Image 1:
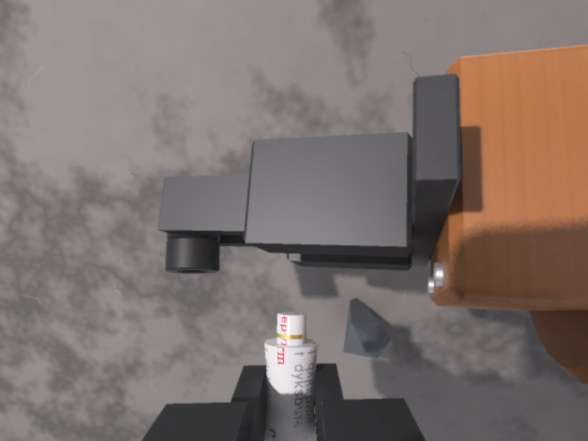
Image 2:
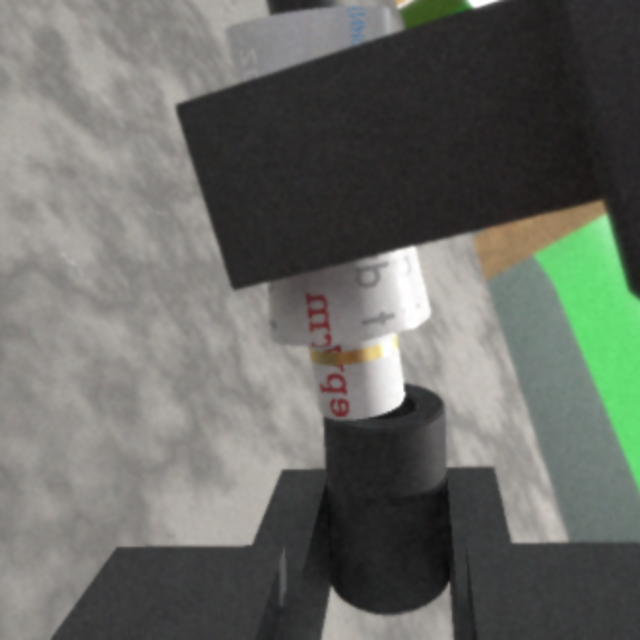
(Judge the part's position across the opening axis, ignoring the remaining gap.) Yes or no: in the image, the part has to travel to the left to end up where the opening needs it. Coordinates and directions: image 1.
Yes
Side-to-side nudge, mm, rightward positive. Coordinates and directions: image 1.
-27.4 mm
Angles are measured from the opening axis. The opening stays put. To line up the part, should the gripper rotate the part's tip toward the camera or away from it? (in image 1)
Rotate the tip 7° away from the camera.
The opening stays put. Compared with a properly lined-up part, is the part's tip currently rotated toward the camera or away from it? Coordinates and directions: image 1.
The tip is rotated 7° toward the camera.
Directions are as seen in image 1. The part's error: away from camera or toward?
Toward the camera.
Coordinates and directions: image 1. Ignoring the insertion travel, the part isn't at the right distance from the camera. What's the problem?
It's too close to the camera.
